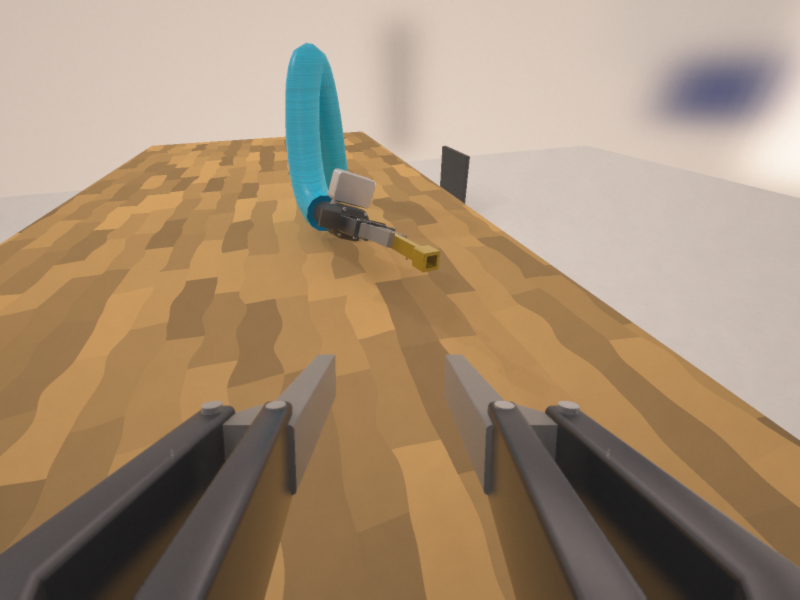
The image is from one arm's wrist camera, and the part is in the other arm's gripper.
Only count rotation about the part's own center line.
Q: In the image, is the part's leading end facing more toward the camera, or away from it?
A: toward
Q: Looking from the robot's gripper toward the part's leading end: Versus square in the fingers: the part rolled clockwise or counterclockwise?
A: clockwise
